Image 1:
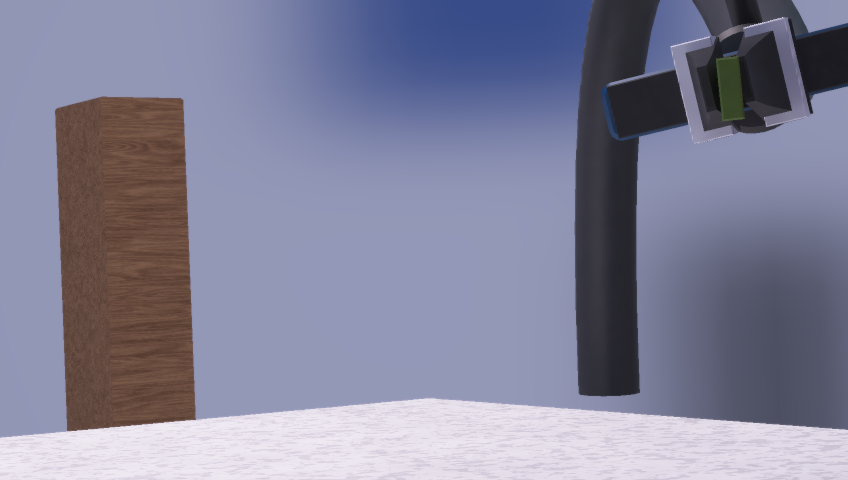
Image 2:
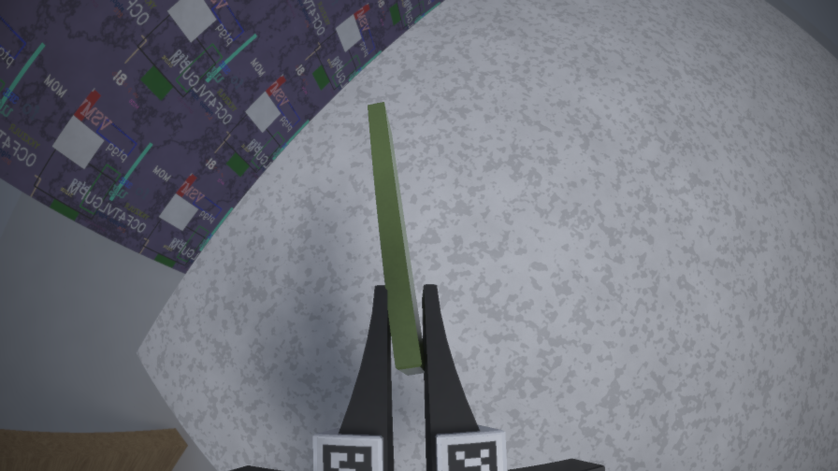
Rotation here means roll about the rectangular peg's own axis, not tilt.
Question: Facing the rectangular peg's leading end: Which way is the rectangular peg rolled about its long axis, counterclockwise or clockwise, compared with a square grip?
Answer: Clockwise

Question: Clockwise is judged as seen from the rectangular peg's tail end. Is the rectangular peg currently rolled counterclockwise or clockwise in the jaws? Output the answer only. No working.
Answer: Counterclockwise
